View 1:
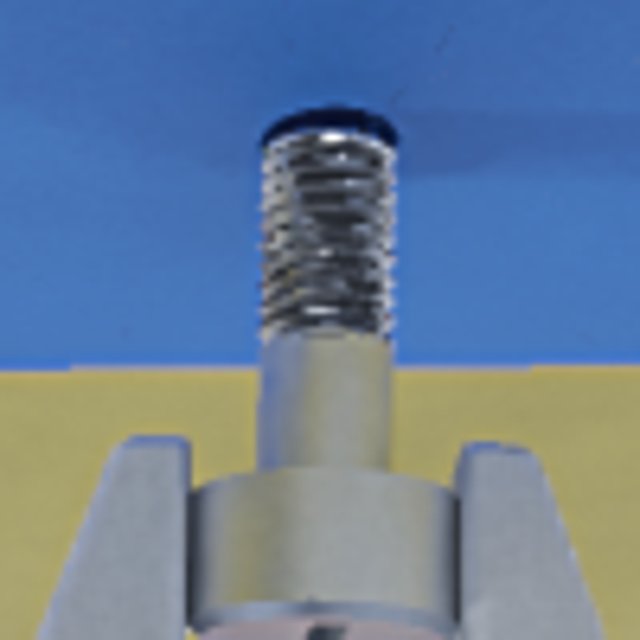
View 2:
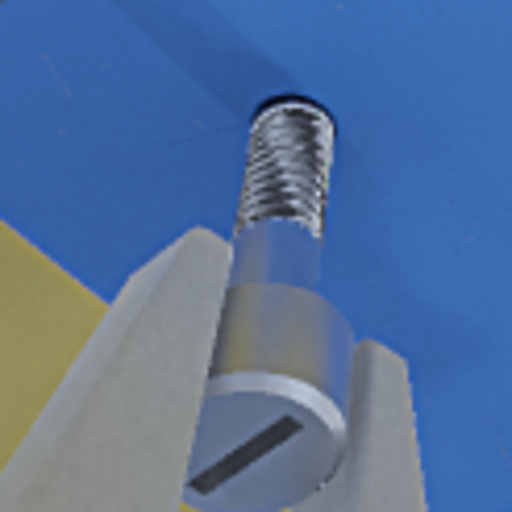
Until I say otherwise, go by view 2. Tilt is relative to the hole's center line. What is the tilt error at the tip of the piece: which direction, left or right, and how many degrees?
Left, 7°
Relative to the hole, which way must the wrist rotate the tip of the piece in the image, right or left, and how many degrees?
Right, 7 degrees
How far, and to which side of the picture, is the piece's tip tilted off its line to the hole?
7° to the left
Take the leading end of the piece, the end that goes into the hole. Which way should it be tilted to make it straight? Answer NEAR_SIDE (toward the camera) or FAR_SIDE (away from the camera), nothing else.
NEAR_SIDE
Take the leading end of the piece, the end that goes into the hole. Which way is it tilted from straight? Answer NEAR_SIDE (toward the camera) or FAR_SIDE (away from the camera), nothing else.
FAR_SIDE
